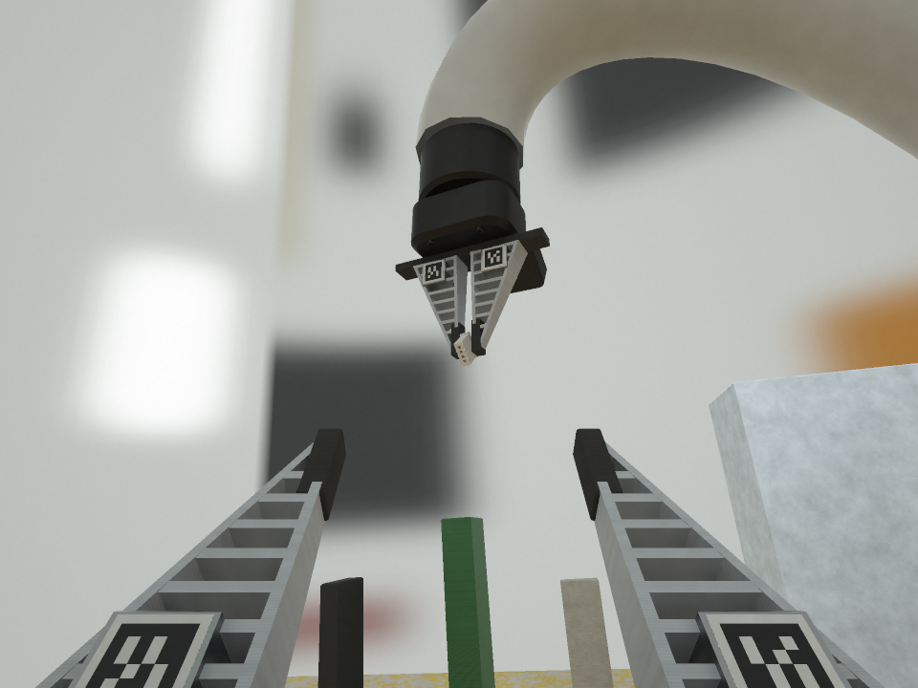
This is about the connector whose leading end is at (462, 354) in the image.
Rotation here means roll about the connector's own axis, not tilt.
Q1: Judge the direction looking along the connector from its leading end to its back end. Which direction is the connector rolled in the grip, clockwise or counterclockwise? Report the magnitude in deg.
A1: Counterclockwise, 6 degrees
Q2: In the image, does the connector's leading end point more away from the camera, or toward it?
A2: Toward
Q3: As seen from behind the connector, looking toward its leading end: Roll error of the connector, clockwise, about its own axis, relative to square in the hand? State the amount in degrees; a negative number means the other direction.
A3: 6
